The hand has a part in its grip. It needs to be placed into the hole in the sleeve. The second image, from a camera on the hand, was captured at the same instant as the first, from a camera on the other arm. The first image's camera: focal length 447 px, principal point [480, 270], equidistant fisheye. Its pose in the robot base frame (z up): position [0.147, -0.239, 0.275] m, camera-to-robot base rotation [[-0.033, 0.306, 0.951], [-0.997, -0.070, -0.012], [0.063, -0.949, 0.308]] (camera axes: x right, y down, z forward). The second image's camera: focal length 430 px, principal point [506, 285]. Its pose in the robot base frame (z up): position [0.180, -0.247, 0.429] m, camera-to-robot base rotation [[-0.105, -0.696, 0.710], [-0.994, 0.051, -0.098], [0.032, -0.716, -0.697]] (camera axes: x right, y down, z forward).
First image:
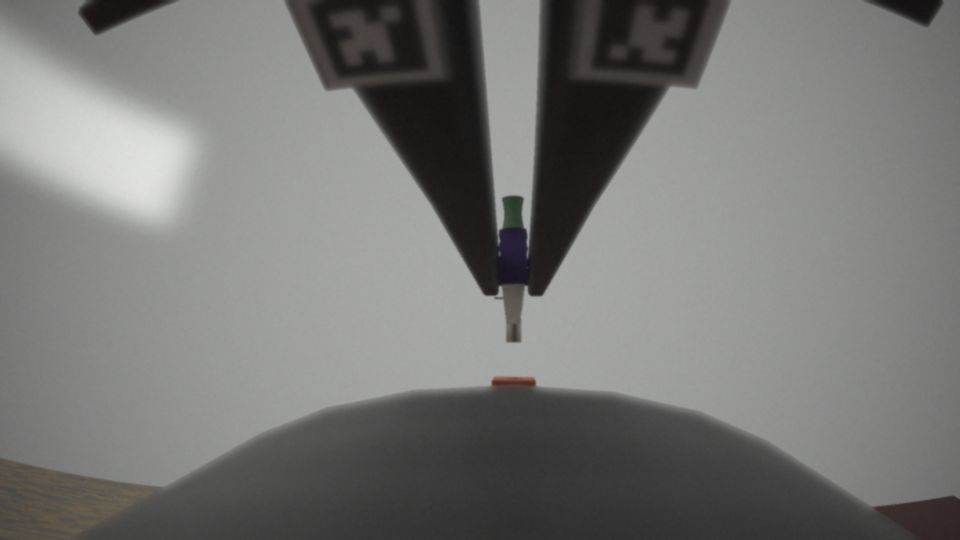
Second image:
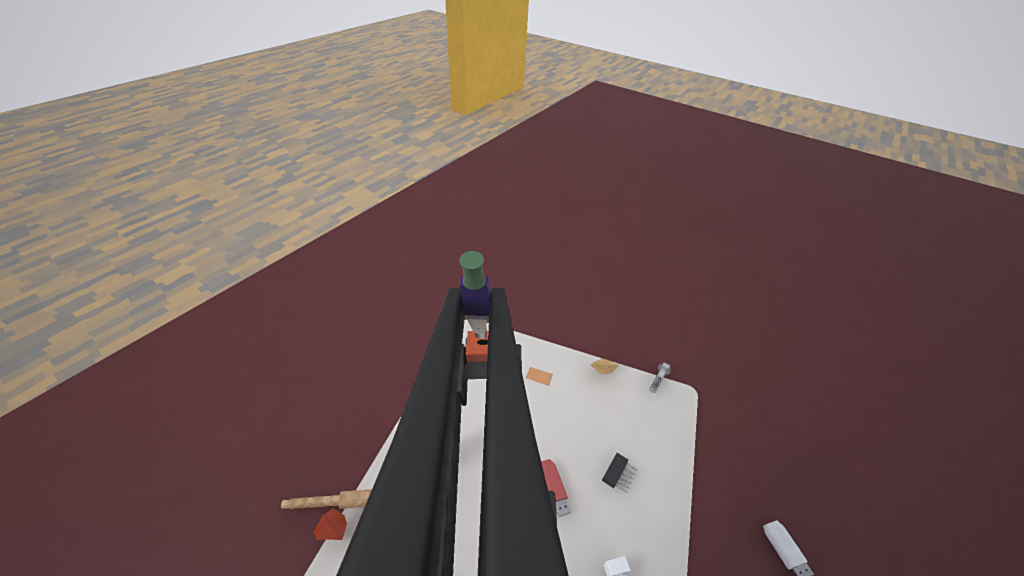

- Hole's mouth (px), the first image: [513, 378]
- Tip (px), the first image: [513, 342]
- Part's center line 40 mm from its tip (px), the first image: [513, 219]
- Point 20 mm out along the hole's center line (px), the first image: [514, 317]
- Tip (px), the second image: [481, 336]
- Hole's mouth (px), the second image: [483, 342]
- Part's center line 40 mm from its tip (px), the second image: [473, 274]
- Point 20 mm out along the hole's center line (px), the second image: [480, 317]
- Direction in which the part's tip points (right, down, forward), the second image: [0.01, 0.59, 0.81]
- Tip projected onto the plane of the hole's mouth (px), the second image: [482, 350]
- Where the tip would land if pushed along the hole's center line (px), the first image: [513, 379]
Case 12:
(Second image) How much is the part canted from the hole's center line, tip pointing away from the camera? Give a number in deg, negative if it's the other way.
-1
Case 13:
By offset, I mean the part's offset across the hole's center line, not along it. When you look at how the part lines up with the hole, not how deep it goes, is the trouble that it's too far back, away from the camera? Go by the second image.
No
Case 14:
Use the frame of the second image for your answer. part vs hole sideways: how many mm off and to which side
0.7 mm, left
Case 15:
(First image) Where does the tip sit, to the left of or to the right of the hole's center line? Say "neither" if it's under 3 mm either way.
neither
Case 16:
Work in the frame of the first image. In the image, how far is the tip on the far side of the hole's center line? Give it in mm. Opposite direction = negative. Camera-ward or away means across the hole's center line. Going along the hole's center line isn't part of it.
-3.7
